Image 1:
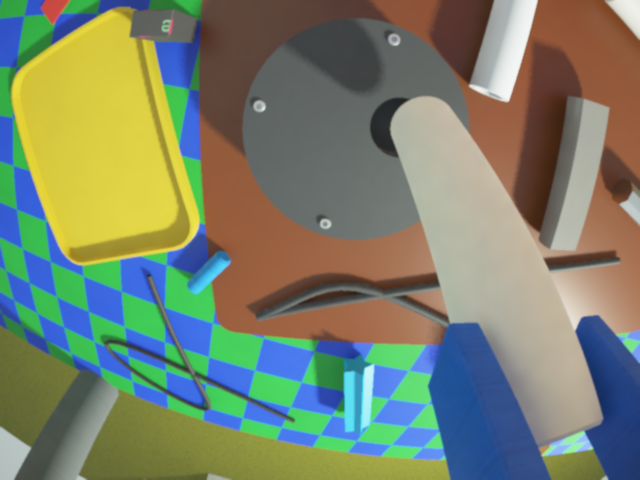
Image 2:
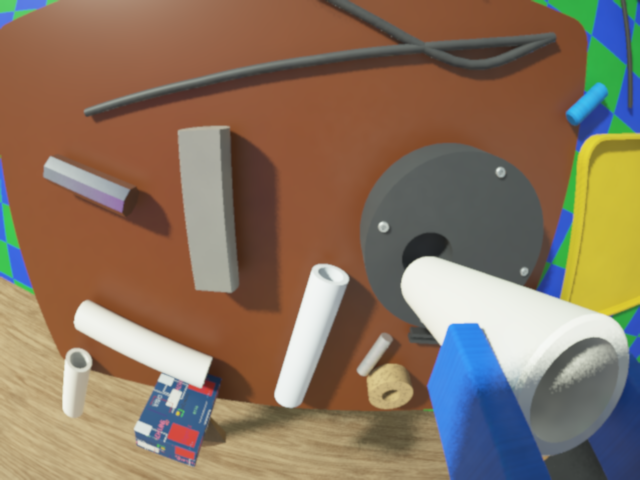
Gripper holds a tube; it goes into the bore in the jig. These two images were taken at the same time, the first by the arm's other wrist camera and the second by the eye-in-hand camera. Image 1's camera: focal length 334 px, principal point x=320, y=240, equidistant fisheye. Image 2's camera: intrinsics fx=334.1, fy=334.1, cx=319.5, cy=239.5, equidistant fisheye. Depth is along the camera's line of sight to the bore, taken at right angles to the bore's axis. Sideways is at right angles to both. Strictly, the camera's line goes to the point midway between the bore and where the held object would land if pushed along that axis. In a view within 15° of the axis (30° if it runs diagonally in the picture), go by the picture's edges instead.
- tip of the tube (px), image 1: x=423, y=126
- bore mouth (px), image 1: x=400, y=127
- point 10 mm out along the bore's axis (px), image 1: x=404, y=130
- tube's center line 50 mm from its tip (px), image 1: x=460, y=200
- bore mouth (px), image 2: x=427, y=257
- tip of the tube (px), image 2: x=428, y=284
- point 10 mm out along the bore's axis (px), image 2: x=432, y=264
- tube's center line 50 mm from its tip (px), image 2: x=457, y=304
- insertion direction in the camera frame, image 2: [0.03, -0.41, 0.91]
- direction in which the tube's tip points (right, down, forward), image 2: [0.09, -0.03, 1.00]
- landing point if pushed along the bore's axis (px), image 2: x=418, y=262
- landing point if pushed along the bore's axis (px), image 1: x=411, y=120
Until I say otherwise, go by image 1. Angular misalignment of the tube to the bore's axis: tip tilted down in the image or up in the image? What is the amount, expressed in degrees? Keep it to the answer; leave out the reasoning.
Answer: up, 22.1°
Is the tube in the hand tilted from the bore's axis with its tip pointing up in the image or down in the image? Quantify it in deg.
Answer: up, 22.1°
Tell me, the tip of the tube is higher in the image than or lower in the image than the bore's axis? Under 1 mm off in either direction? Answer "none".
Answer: higher
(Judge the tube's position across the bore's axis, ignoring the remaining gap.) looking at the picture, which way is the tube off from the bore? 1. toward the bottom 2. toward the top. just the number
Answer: 2
